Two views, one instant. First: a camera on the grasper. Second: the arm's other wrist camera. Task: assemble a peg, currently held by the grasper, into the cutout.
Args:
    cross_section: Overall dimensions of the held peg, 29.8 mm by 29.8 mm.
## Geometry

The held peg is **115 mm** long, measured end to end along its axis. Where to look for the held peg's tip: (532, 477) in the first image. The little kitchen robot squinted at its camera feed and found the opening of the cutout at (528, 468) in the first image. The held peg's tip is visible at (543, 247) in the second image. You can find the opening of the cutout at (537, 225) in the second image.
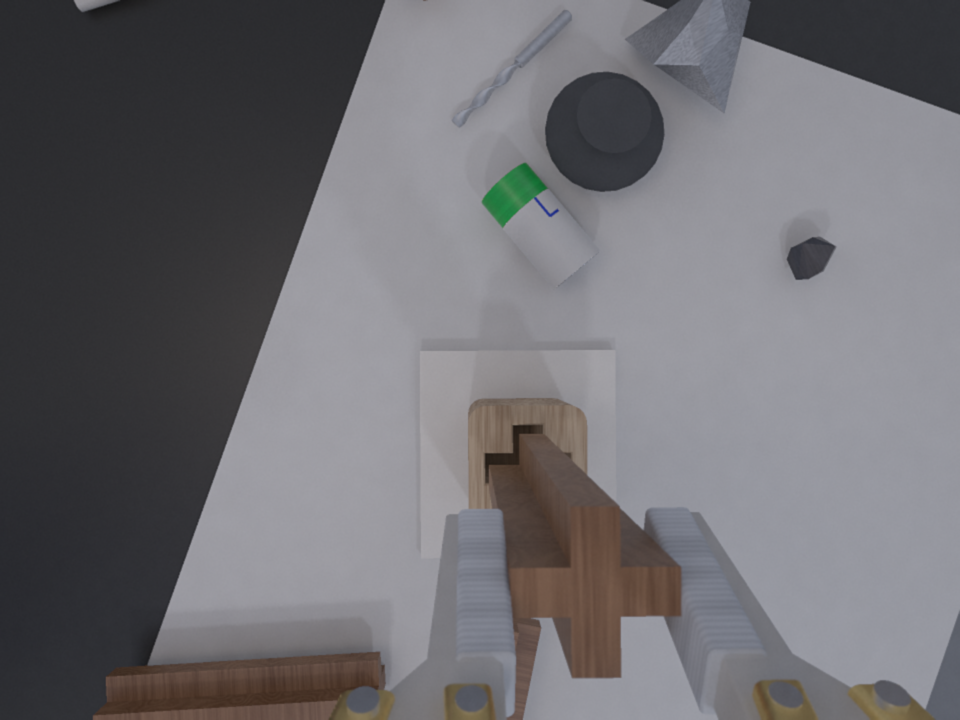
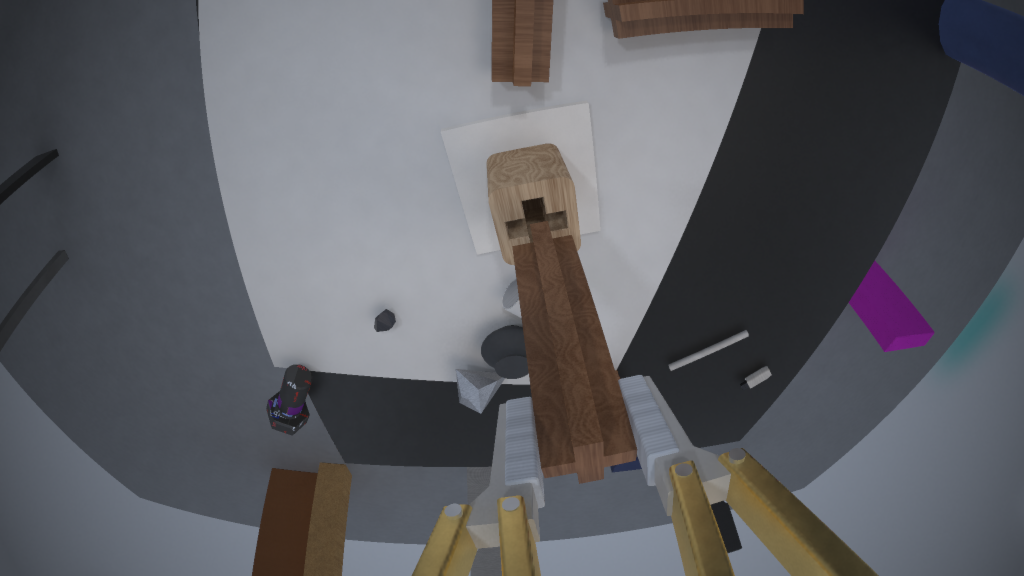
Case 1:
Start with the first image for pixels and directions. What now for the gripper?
It's lined up and straight, so push it straight in.
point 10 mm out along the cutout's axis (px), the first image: (530, 472)
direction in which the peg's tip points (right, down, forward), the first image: [-0.01, 0.01, 1.00]
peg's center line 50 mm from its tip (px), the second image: (559, 318)
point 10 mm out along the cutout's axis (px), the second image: (539, 235)
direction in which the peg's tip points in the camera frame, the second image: [-0.09, -0.67, 0.74]
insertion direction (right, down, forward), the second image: [-0.08, -0.67, 0.74]
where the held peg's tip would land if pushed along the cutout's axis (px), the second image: (538, 225)
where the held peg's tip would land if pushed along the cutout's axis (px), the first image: (527, 467)
